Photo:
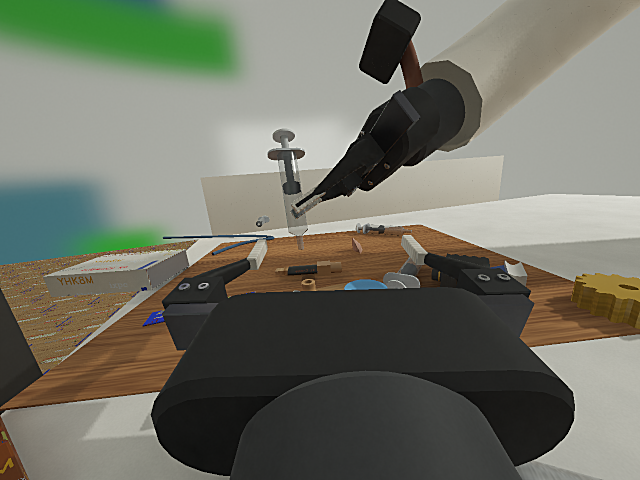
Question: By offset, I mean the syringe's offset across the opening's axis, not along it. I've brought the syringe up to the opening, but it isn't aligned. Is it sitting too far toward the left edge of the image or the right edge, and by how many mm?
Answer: The left edge, 3 mm

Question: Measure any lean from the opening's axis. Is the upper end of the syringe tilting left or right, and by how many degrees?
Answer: Left, 3 degrees

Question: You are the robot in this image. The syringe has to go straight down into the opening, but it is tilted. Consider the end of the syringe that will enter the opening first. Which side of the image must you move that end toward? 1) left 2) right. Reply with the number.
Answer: 1

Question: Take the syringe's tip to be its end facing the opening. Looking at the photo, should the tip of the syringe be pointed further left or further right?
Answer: It should be pointed further left.

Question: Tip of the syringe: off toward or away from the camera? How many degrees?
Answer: Toward, 21°

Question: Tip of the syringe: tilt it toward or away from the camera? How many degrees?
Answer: Away, 21°
